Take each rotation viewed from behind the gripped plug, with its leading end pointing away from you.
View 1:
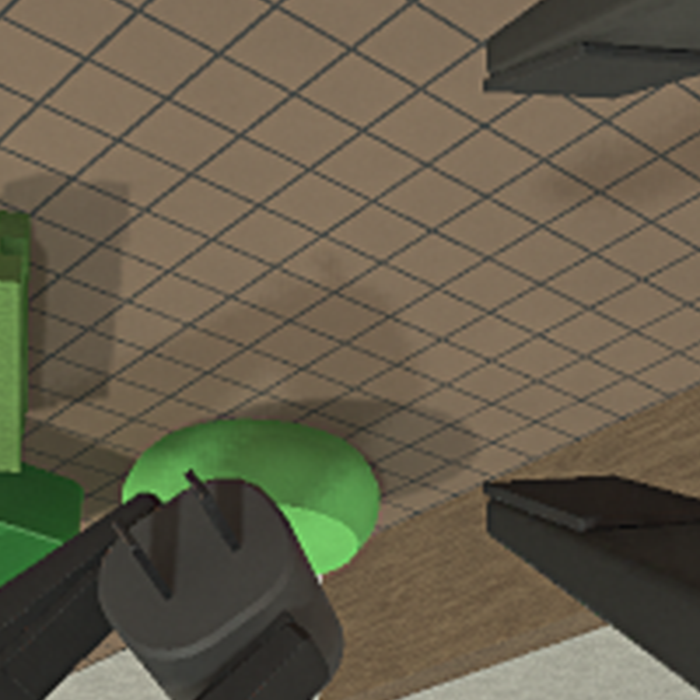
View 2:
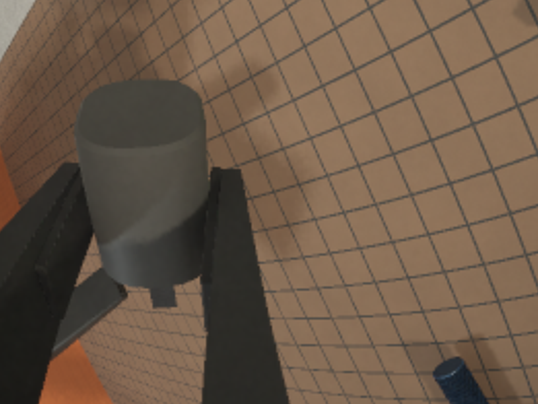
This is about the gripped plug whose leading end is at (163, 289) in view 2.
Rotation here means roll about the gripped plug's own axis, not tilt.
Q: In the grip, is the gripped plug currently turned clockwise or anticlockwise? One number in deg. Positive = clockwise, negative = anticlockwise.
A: -9.5
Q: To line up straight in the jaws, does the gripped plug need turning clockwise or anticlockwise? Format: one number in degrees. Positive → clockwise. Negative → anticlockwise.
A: 9.5
